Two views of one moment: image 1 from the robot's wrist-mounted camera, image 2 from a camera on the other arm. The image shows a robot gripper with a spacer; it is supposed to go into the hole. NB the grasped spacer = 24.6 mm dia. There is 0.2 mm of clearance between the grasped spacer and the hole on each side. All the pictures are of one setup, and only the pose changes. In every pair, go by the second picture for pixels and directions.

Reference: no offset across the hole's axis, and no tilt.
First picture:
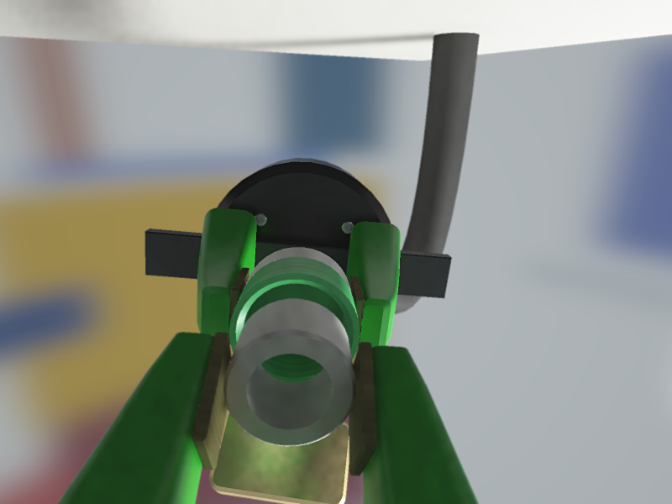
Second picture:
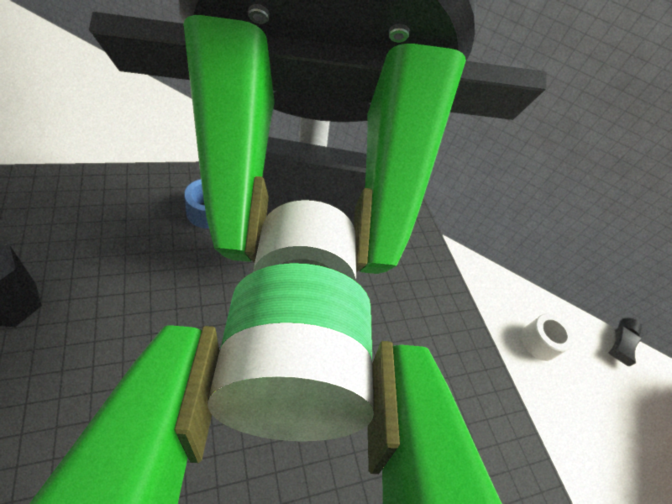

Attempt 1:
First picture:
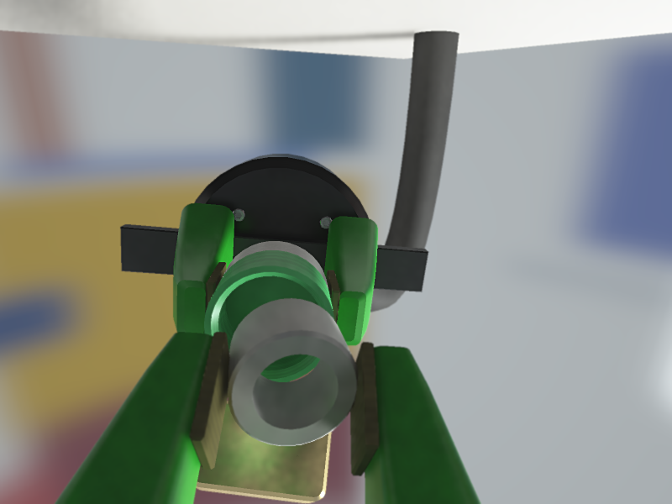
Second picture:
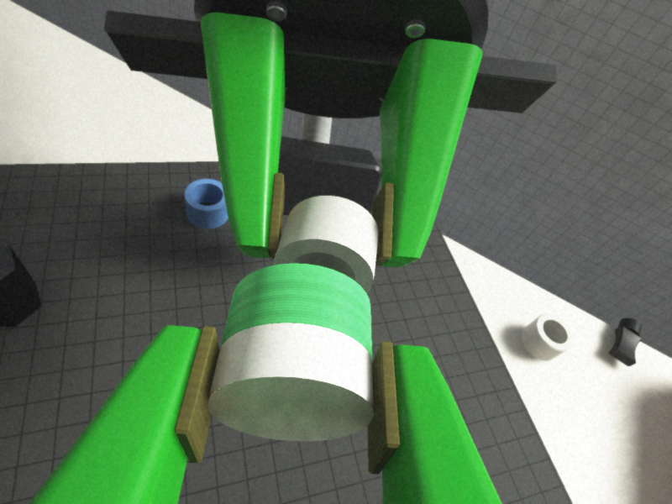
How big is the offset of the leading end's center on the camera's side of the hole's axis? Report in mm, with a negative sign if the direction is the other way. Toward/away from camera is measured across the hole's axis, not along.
1
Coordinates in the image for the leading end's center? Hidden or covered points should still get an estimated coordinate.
(322, 275)
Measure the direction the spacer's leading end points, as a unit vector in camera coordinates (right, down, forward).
[-0.15, 0.73, -0.67]
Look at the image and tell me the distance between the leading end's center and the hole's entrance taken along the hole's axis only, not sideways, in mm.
9

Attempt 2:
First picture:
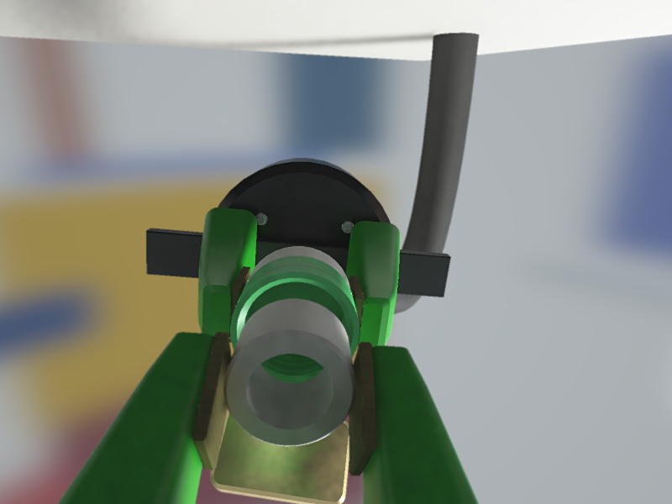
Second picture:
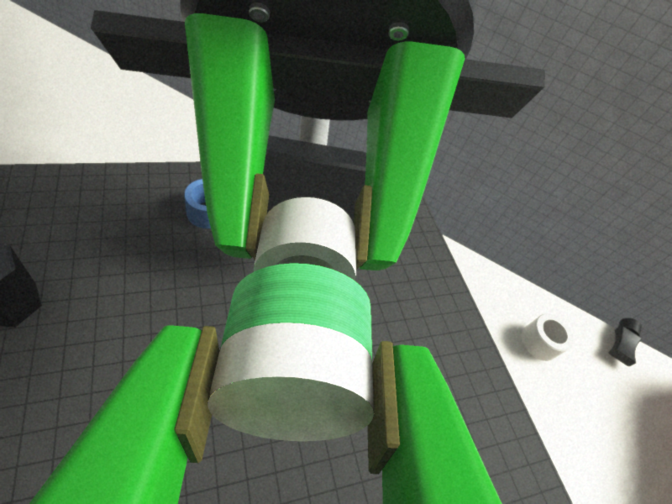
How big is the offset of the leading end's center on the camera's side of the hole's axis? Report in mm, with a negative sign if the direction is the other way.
0
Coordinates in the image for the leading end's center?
(304, 277)
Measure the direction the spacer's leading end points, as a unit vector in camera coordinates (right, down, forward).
[-0.03, 0.74, -0.67]
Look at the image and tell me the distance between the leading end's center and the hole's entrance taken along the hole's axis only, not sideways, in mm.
9

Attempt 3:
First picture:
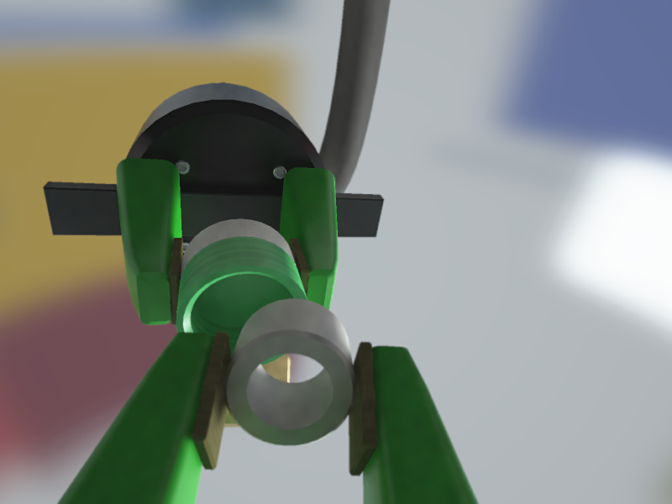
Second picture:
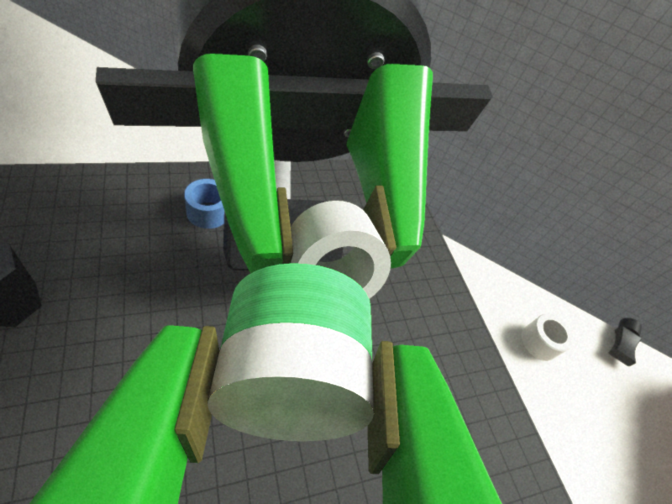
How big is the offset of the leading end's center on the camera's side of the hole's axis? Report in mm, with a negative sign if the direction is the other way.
-1
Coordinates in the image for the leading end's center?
(343, 272)
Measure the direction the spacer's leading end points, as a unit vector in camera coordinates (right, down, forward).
[0.23, 0.56, -0.80]
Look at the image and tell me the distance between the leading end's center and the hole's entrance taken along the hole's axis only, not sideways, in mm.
12
